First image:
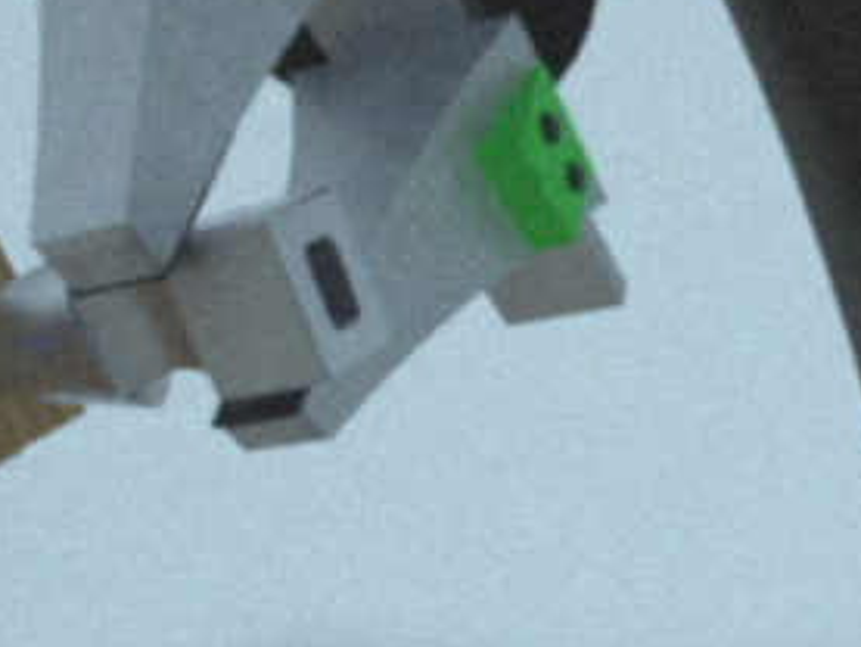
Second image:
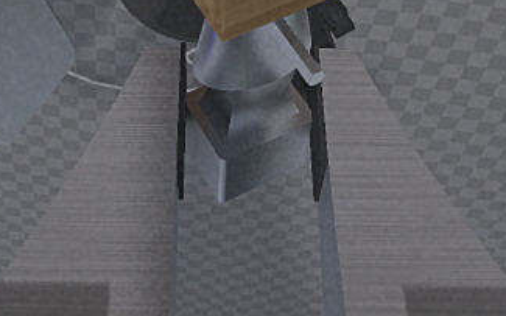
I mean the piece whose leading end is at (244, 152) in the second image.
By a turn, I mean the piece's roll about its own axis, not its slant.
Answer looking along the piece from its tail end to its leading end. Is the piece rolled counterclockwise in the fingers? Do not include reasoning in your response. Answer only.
yes

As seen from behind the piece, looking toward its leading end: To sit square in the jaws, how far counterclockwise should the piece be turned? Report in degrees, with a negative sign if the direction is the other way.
-28

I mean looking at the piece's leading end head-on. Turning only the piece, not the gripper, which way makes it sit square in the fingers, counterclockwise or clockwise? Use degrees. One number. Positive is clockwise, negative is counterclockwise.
-28
